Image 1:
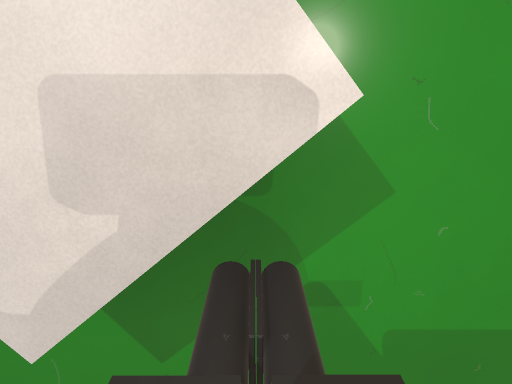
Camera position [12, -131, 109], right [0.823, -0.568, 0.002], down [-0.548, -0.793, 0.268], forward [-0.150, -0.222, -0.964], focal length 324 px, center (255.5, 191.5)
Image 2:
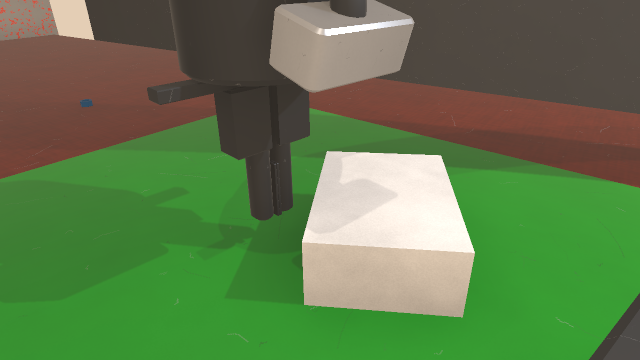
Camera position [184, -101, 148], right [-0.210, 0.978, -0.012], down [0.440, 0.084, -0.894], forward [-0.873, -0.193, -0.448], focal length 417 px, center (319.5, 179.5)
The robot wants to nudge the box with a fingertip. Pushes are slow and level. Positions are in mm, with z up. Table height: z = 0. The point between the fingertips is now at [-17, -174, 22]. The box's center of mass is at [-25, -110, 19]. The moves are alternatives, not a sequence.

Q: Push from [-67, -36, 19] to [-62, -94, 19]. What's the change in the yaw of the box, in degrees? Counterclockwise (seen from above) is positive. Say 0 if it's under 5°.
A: 20

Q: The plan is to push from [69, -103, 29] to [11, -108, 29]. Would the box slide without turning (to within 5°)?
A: Yes

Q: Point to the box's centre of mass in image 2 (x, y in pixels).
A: [382, 219]
